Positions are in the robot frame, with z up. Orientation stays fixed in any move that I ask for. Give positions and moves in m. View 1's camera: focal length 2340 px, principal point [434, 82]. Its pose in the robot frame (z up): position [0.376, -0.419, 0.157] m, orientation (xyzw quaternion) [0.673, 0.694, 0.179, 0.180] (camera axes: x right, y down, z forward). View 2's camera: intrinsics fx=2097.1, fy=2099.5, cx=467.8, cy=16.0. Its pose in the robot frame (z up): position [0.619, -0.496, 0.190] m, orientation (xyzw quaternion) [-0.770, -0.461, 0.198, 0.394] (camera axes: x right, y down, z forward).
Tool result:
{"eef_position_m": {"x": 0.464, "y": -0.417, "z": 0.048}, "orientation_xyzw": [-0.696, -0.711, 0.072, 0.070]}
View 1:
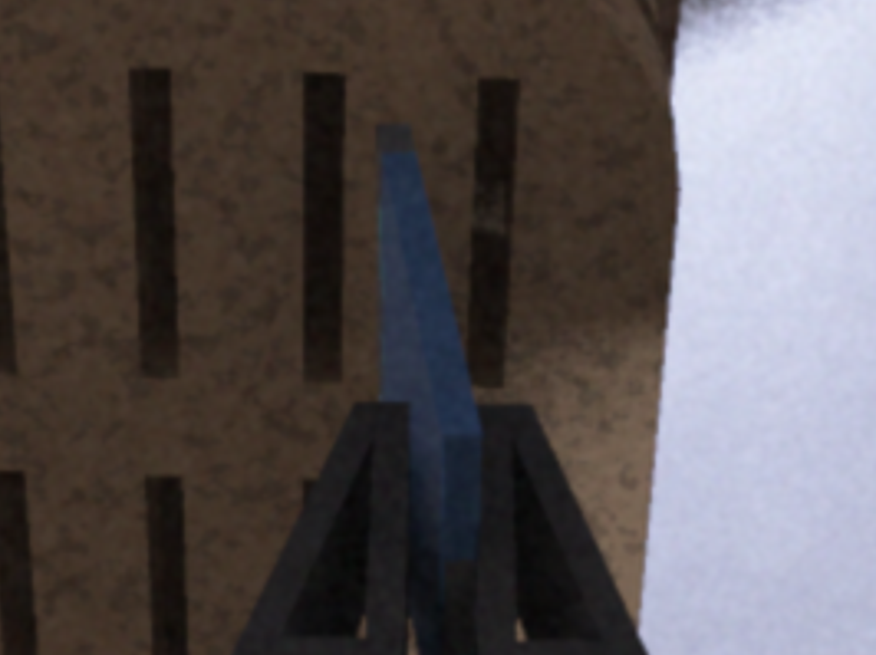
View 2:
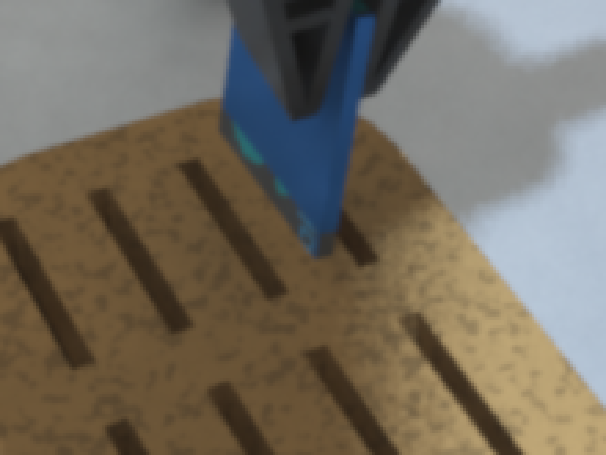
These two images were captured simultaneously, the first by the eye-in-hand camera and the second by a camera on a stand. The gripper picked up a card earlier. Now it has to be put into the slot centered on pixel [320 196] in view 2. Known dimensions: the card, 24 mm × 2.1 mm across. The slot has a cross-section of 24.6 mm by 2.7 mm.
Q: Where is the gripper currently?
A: {"x": 0.464, "y": -0.417, "z": 0.048}

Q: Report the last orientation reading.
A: [-0.696, -0.711, 0.072, 0.070]

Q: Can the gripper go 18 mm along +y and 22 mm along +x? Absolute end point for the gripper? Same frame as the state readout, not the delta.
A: {"x": 0.486, "y": -0.399, "z": 0.048}

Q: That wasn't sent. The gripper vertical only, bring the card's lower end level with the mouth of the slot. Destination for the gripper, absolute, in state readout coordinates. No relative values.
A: {"x": 0.464, "y": -0.417, "z": 0.044}
